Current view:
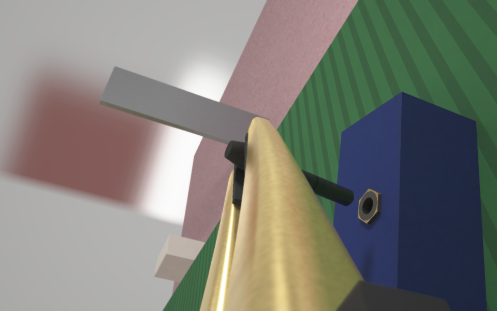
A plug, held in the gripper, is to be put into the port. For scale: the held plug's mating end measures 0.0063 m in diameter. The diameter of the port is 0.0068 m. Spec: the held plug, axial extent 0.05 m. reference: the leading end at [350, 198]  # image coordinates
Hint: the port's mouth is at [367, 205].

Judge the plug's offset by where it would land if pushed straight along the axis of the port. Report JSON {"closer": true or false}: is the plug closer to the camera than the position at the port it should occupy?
{"closer": true}

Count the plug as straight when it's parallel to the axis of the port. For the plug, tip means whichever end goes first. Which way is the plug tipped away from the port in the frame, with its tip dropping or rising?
dropping

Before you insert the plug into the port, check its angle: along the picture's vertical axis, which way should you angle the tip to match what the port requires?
Up

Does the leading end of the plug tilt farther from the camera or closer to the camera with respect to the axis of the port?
Farther

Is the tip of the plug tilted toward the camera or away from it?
away
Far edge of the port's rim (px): [363, 204]
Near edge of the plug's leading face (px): [353, 199]
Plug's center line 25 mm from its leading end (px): [293, 175]
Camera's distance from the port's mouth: 16.7 cm
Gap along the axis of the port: 11 mm
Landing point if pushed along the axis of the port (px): [374, 206]
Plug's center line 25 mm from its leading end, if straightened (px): [289, 180]
